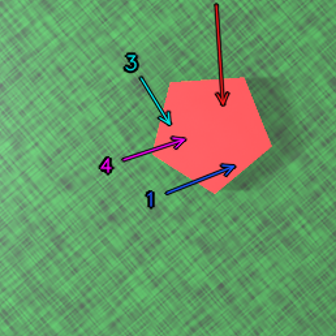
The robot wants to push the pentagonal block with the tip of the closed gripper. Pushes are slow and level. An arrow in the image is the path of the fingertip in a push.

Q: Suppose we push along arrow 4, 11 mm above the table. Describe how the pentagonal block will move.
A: It slides along with almost no turn.
